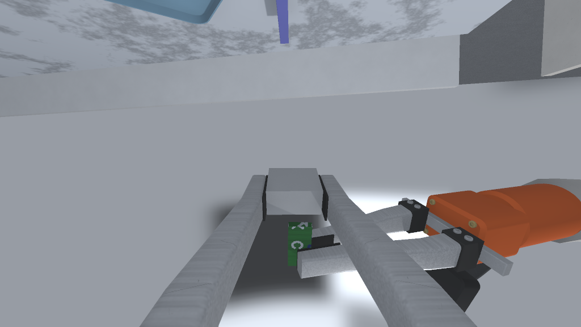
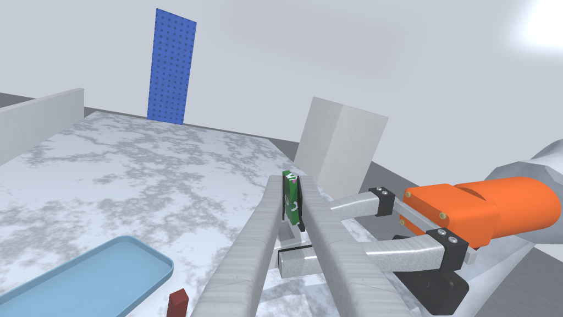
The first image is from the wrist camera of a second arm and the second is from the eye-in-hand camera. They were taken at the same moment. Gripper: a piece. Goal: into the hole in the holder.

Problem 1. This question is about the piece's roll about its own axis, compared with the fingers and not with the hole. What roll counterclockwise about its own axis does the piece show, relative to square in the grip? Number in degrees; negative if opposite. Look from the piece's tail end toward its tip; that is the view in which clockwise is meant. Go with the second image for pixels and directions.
17
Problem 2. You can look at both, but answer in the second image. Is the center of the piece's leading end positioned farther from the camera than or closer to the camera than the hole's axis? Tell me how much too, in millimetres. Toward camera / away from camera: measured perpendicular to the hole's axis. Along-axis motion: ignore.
closer, 2.1 mm
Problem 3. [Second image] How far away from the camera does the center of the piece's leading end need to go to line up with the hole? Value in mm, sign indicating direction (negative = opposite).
2.1
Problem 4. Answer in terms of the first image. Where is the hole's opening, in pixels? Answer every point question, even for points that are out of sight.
[294, 204]
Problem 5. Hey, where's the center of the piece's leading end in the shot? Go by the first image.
[300, 224]
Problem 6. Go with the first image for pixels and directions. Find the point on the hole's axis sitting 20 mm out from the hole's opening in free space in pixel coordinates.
[294, 230]
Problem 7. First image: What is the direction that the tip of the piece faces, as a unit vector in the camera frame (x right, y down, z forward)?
[0.01, -0.91, -0.41]
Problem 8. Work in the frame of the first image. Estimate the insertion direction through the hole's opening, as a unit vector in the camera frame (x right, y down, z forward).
[0.01, -0.91, -0.41]
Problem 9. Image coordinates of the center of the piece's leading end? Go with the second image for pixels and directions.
[292, 218]
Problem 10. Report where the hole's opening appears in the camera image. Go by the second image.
[284, 230]
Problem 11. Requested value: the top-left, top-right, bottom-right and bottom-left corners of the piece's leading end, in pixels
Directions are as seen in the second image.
[285, 213], [292, 212], [299, 224], [292, 225]
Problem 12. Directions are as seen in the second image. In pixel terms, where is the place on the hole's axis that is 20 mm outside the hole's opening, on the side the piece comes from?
[281, 205]
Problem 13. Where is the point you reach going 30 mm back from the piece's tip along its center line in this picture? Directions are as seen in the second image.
[289, 178]
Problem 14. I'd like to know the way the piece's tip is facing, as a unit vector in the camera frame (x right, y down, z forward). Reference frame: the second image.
[0.08, 0.94, 0.34]
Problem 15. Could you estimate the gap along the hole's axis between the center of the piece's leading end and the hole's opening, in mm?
10.6 mm
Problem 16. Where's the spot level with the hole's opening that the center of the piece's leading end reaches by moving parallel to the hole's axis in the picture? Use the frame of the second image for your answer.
[293, 231]
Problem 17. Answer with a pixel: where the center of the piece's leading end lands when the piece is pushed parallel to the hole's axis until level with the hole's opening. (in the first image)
[300, 210]
